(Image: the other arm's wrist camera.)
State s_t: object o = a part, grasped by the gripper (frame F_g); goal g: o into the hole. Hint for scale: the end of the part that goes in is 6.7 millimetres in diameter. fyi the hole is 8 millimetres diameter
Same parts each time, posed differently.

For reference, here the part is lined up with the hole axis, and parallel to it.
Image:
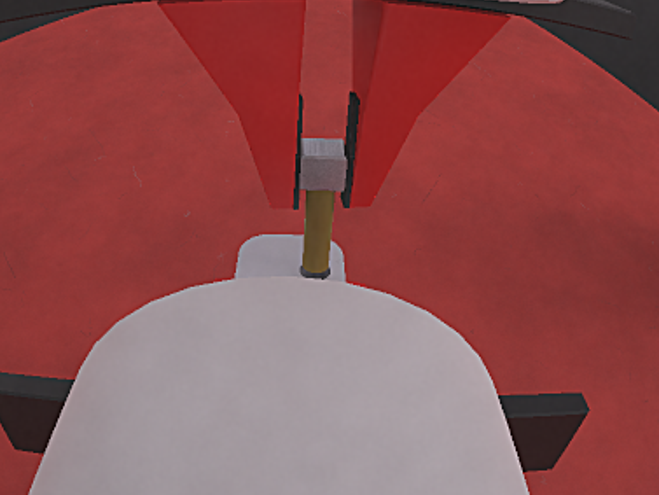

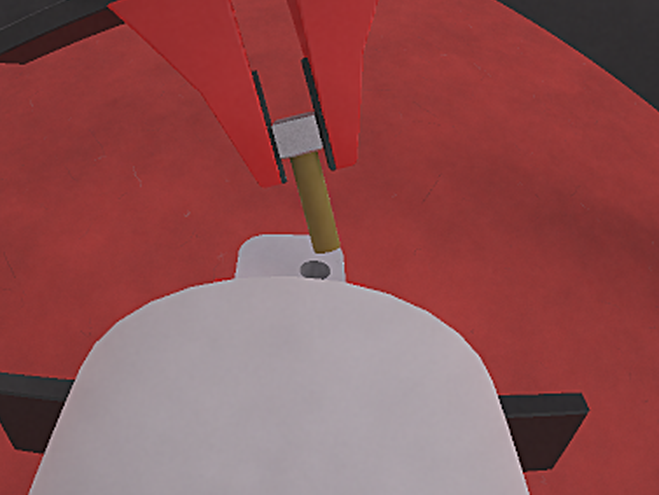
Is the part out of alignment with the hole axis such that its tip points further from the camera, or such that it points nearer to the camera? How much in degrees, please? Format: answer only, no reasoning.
nearer, 18°

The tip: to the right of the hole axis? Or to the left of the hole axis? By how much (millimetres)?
right, 2.5 mm
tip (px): (327, 248)
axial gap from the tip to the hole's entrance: 7.9 mm

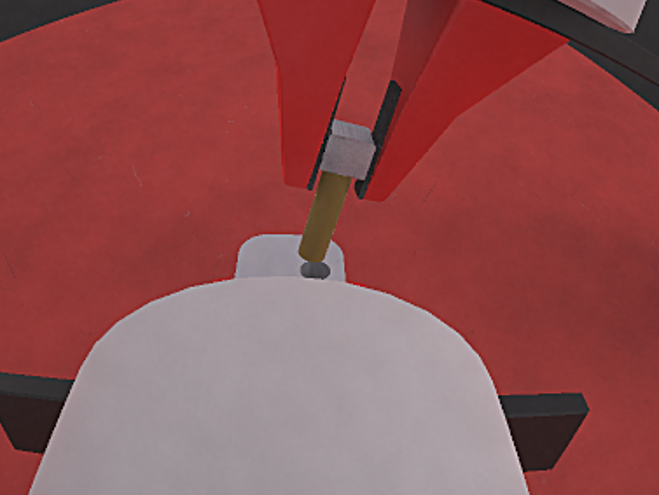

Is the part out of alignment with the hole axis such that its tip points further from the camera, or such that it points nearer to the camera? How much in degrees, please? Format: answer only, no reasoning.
nearer, 2°

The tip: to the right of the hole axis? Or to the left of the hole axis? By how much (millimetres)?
left, 1.2 mm
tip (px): (311, 253)
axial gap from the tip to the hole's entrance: 7.9 mm

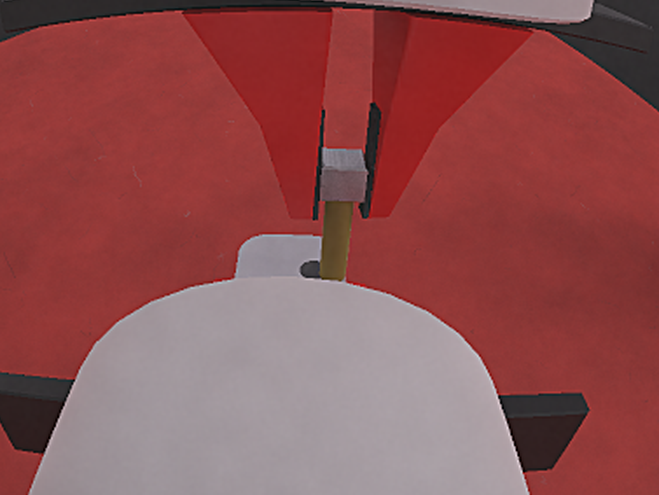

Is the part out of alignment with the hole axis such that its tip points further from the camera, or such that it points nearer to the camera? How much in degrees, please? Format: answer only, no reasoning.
0°

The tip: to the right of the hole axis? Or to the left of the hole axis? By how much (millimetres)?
right, 4.5 mm
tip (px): (332, 273)
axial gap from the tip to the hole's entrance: 0.2 mm

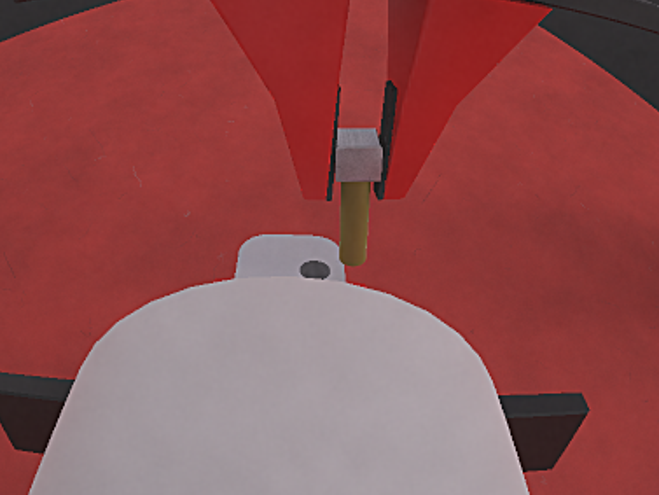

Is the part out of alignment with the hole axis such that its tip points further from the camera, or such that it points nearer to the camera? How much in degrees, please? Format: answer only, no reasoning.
further, 1°

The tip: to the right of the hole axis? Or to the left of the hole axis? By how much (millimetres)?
right, 9.0 mm
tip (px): (352, 257)
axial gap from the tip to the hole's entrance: 5.2 mm

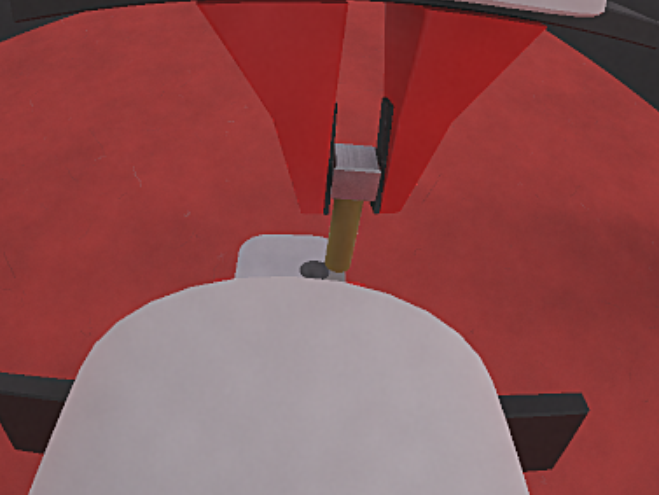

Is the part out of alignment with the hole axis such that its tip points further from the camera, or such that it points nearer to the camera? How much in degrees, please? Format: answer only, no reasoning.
further, 7°

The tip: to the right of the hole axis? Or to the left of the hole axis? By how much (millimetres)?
right, 5.5 mm
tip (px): (337, 263)
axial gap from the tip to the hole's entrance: 2.0 mm

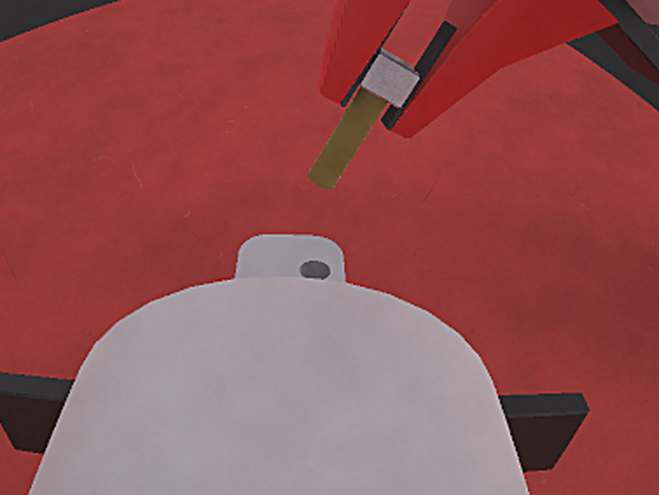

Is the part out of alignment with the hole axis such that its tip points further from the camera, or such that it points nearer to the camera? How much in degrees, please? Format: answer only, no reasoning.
nearer, 6°

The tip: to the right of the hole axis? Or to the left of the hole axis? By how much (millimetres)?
left, 0.2 mm
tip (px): (320, 181)
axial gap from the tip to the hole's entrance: 25.2 mm
